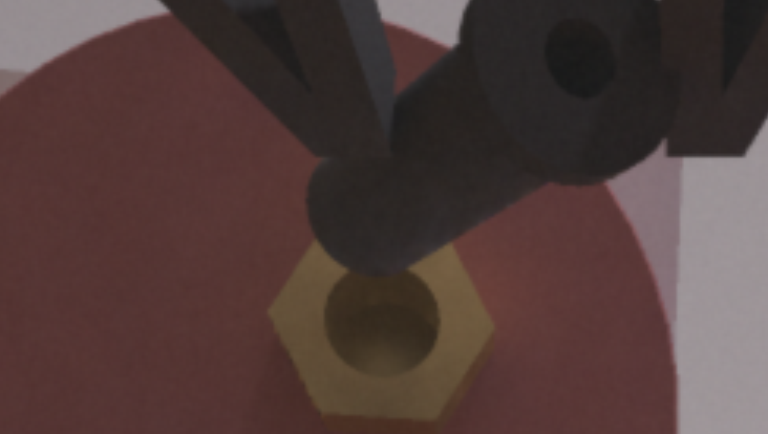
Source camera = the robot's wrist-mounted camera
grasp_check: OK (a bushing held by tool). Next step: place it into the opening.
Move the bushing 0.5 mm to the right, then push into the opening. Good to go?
Not yet. That move goes the wrong way. Swing the bushing's tail end 22° to the left, pivoting on its tip. Shift the bushing 0.5 mm to the left. Then guide it straight in.

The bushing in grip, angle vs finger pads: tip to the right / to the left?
Left

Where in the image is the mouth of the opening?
x=382, y=319

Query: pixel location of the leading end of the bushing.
x=370, y=210

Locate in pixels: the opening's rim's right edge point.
x=440, y=321

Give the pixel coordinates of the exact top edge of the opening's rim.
x=382, y=262

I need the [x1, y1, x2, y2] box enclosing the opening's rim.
[324, 262, 439, 376]

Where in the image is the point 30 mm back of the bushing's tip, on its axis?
x=577, y=61

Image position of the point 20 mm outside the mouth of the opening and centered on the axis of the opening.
x=367, y=243

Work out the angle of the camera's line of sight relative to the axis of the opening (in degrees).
14°

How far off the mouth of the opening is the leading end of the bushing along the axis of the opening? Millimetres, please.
Hard to tell from nearly end-on: about 16 to 31 mm. A side view would settle it.

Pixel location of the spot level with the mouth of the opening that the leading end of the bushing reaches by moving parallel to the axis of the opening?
x=389, y=315

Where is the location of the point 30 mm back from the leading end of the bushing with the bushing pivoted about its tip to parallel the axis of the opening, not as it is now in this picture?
x=334, y=10
